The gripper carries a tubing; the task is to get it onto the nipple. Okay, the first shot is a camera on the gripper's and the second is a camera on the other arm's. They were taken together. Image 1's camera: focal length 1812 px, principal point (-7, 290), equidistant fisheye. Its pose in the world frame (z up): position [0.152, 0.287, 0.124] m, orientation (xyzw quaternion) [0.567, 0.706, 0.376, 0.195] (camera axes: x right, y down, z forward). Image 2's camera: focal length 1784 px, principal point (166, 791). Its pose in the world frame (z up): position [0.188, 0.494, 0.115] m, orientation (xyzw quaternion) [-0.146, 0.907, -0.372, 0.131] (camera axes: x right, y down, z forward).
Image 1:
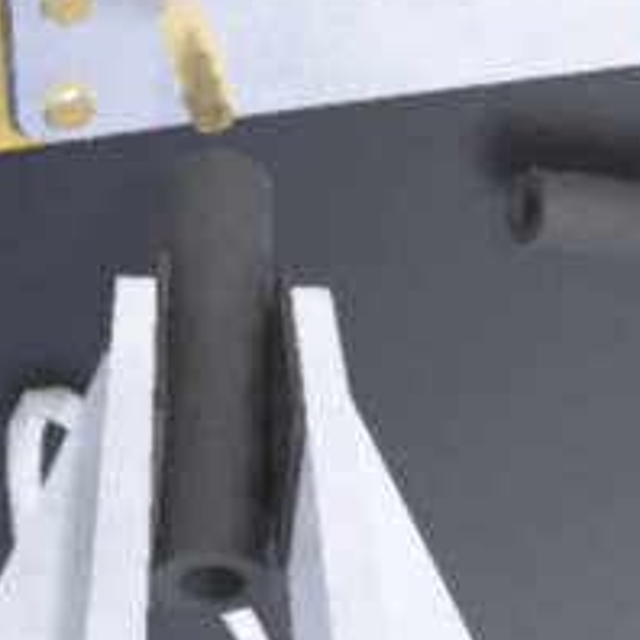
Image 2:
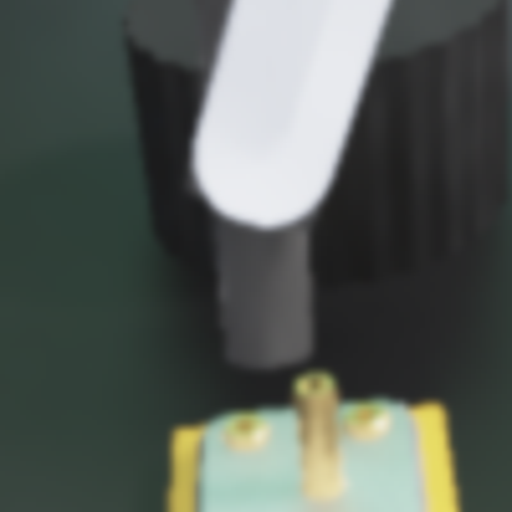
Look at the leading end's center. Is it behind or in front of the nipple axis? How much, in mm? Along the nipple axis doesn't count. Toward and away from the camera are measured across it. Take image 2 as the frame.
0.4 mm behind
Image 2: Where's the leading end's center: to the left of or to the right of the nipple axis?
Left
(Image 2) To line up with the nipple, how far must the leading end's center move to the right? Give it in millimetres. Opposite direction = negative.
4.1
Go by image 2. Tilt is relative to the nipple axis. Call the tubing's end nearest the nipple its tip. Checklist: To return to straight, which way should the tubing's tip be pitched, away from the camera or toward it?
The tip should be pitched 14° away from the camera.
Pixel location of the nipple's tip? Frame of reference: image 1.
(213, 117)
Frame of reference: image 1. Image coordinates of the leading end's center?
(218, 182)
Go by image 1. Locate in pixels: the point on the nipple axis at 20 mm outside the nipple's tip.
(274, 299)
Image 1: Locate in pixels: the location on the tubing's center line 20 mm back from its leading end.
(216, 370)
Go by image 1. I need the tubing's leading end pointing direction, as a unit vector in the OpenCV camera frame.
[0.09, -0.76, 0.65]
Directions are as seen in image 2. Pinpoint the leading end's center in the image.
(269, 355)
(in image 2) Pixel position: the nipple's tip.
(314, 385)
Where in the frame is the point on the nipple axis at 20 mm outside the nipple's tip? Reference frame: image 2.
(298, 194)
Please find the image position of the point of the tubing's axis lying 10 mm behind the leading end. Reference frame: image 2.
(262, 252)
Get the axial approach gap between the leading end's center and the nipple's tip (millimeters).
3.6
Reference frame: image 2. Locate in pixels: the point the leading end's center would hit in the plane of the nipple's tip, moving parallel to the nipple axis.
(273, 387)
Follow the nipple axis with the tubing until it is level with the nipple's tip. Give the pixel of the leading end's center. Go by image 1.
(208, 152)
